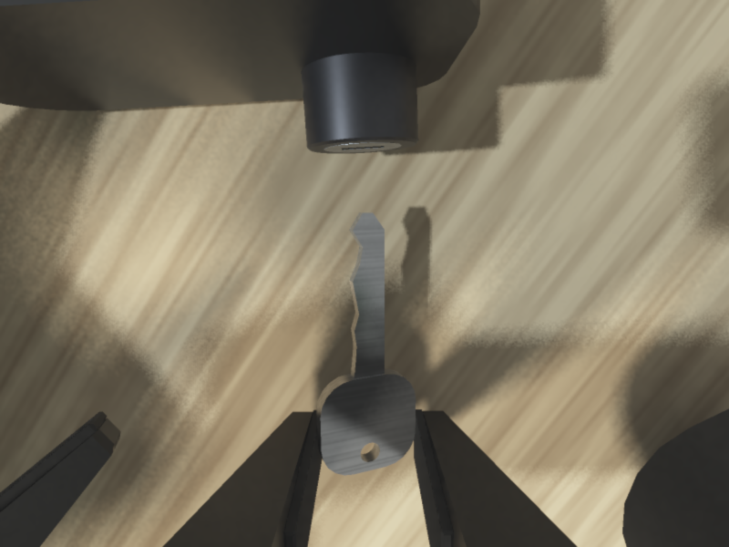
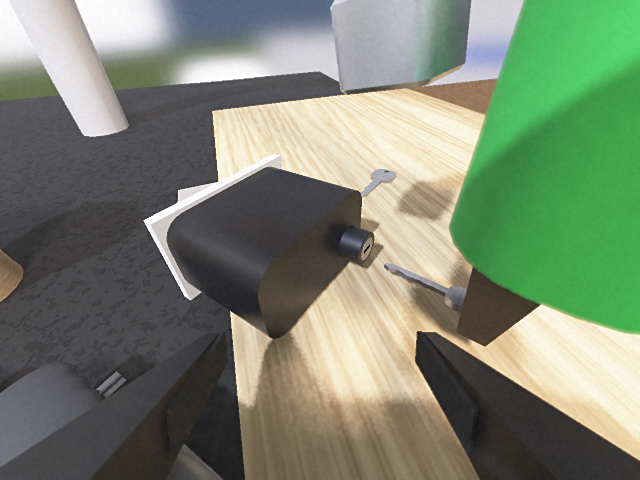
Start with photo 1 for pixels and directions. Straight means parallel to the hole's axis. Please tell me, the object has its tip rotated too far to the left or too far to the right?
Too far to the right.

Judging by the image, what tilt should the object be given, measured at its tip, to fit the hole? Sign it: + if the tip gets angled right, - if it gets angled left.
-3°

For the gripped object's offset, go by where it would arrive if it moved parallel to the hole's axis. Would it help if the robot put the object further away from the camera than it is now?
No
